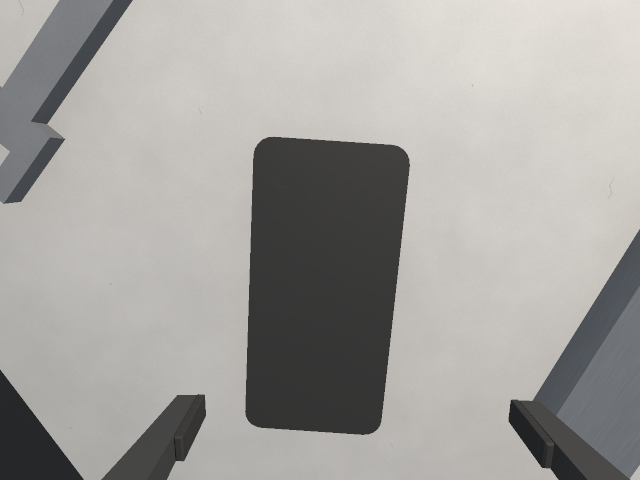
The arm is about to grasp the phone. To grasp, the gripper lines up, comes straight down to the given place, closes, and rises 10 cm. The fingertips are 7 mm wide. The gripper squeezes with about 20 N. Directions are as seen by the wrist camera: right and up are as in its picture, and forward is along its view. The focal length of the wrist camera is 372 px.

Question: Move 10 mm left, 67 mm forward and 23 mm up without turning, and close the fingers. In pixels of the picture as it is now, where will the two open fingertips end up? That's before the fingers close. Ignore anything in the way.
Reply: (228, 292) and (415, 295)

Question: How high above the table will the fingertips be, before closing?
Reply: 4 mm

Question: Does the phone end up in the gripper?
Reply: Yes

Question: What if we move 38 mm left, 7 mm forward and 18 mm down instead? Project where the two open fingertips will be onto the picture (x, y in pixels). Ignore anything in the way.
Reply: (92, 451) and (375, 456)

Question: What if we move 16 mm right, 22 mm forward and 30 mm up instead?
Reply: (269, 291) and (522, 295)

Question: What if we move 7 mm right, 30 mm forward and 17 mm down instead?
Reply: (248, 415) and (486, 419)

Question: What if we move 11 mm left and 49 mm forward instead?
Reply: (214, 353) and (423, 356)
